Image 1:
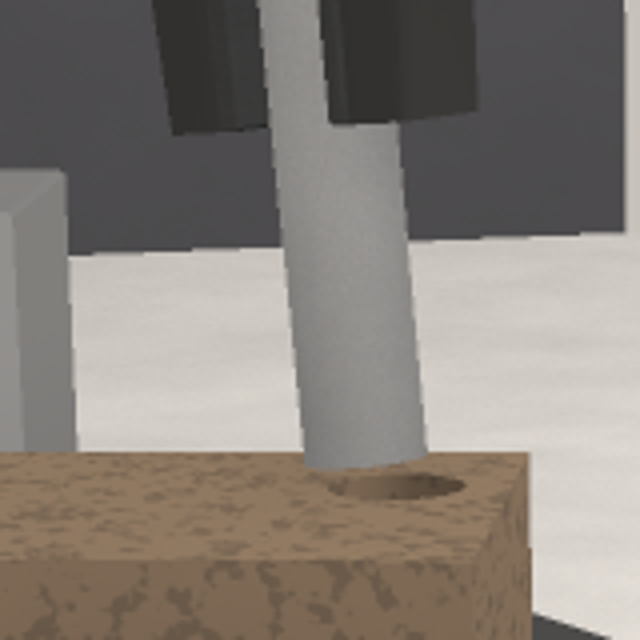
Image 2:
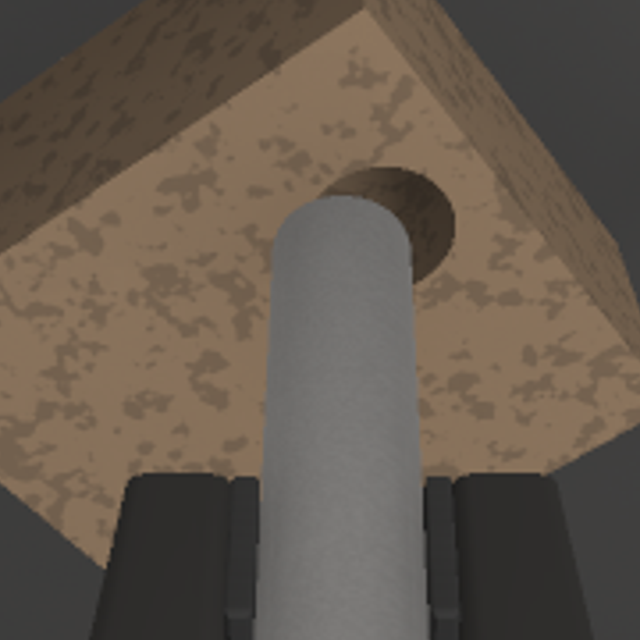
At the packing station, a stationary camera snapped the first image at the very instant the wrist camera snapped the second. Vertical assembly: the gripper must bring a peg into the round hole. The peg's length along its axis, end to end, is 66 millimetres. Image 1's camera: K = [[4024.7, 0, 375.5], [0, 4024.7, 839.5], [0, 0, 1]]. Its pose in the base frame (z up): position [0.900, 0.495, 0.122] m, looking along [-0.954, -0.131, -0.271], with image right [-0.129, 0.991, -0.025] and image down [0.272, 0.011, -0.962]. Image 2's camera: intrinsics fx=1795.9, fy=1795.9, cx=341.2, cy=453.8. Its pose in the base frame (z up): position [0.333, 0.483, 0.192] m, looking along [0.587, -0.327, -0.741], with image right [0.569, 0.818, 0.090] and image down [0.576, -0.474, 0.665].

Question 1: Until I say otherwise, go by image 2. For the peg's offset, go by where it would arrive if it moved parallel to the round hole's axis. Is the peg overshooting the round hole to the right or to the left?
left

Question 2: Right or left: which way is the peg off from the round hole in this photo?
It's off to the left.

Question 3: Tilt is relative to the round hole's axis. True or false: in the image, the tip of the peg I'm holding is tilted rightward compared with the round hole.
True

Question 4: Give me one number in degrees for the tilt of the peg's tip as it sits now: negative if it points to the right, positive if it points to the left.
-5°

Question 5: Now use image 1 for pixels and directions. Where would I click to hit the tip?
(366, 459)

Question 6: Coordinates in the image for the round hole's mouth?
(396, 487)

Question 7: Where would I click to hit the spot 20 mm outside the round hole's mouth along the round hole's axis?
(392, 318)

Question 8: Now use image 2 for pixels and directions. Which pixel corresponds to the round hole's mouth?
(379, 231)

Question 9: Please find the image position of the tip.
(341, 253)

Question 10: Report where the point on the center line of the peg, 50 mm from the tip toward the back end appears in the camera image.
(341, 597)

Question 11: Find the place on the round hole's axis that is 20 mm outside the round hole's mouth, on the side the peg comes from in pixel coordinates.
(401, 347)

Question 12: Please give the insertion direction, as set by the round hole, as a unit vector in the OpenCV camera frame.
[-0.09, -0.67, 0.74]

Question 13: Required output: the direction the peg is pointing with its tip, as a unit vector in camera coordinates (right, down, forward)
[0.00, -0.67, 0.74]

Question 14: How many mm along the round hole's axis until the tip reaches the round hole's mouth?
2.9 mm

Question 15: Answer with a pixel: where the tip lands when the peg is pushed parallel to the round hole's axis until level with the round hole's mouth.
(339, 237)

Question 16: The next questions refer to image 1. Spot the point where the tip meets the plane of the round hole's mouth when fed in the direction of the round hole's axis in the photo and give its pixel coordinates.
(366, 483)

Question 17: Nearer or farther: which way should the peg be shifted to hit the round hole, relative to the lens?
Nearer
